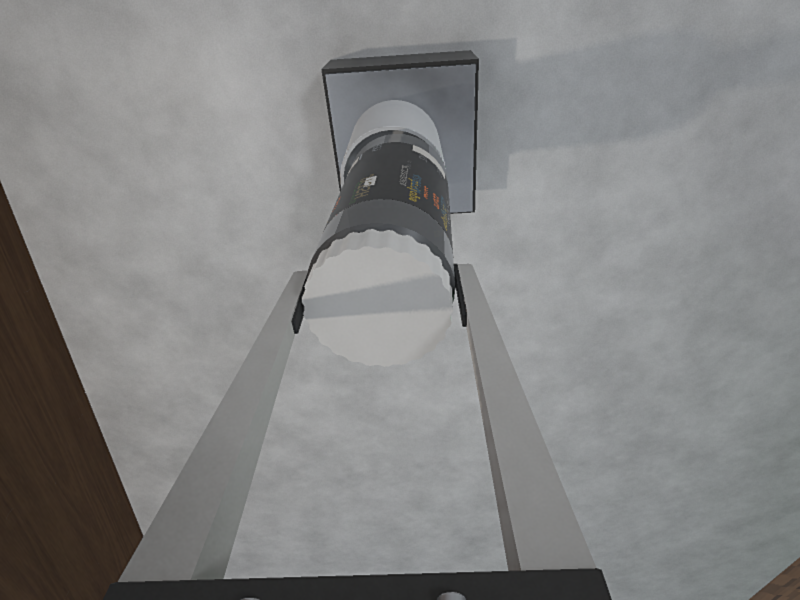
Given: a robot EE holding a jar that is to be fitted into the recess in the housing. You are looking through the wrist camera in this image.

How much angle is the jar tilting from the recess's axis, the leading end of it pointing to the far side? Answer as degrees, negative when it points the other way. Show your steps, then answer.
Leading end at (398, 182)
50 mm back along its center line: (392, 220)
If it were straight, that would be at (397, 219)
The difference has a component of 1.3 px to the far side
At about 1.86 px/mm, that's 1.3 / 1.86 = 0.7 mm
Its tail end leans asin(0.7 / 50) = 1° that way, so its leading end points to the near side
=> -1
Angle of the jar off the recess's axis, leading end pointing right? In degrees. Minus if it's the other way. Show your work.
Leading end at (398, 182)
50 mm back along its center line: (392, 220)
If it were straight, that would be at (397, 219)
The difference has a component of 5.3 px left
At about 2.04 px/mm, that's 5.3 / 2.04 = 2.6 mm
Its tail end leans asin(2.6 / 50) = 3° that way, so its leading end points right
=> 3
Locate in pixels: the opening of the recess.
(393, 180)
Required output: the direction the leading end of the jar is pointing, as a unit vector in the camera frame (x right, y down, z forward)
[0.05, -0.57, 0.82]
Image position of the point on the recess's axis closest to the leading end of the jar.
(393, 182)
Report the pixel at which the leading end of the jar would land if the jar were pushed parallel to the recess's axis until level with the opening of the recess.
(398, 180)
